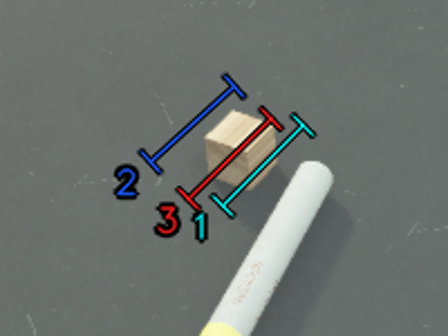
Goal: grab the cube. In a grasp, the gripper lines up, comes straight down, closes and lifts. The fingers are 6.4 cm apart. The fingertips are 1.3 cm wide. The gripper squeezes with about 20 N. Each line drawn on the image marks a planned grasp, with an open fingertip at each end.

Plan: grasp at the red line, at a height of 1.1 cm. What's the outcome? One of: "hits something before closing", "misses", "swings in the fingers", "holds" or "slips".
holds
